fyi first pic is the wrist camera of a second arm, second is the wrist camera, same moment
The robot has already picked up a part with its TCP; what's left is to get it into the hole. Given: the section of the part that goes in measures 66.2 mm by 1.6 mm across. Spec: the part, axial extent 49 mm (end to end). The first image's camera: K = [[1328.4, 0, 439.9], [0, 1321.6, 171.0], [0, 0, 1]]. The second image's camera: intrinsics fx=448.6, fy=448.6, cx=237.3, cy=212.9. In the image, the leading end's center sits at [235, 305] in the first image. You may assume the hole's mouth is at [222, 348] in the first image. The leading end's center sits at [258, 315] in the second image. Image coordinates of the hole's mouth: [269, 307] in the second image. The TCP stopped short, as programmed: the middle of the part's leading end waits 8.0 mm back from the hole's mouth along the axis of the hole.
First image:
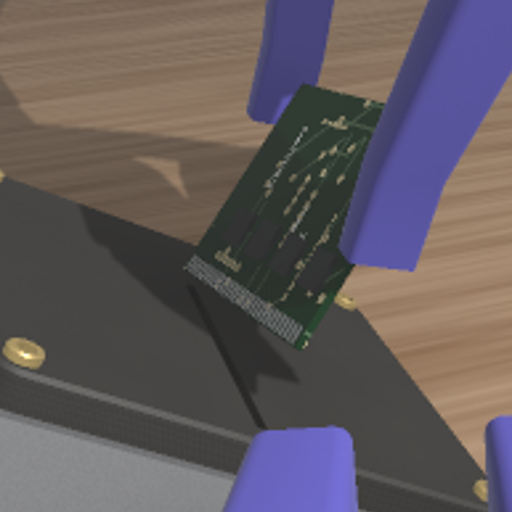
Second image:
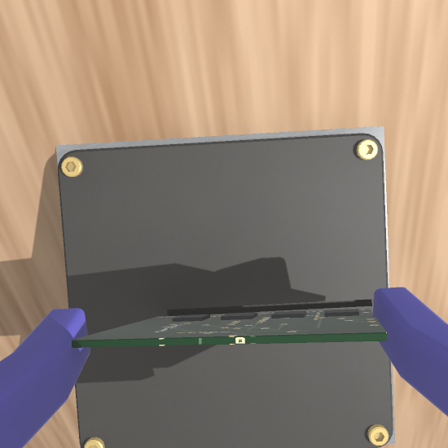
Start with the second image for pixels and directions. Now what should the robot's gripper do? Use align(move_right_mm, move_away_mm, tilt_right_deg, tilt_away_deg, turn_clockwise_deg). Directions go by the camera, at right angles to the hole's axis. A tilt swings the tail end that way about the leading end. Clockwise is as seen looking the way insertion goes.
align(3.7, 0.3, 10, 12, 1)
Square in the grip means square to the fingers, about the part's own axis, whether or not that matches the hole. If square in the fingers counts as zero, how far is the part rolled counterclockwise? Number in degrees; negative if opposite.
0
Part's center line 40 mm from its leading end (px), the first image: [341, 138]
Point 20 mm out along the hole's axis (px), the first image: [265, 260]
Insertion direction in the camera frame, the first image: [-0.45, 0.88, 0.12]
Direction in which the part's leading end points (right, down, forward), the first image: [-0.52, 0.84, -0.13]
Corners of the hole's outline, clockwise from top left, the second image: [168, 309], [370, 299], [370, 306], [169, 316]
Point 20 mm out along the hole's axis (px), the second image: [272, 327]
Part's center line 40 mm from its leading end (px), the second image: [227, 334]
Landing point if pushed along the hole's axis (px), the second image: [257, 308]
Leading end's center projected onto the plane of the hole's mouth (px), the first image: [218, 340]
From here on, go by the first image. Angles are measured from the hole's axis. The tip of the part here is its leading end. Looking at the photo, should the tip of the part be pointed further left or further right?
It should be pointed further right.
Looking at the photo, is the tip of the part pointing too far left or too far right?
It's pointing too far left.
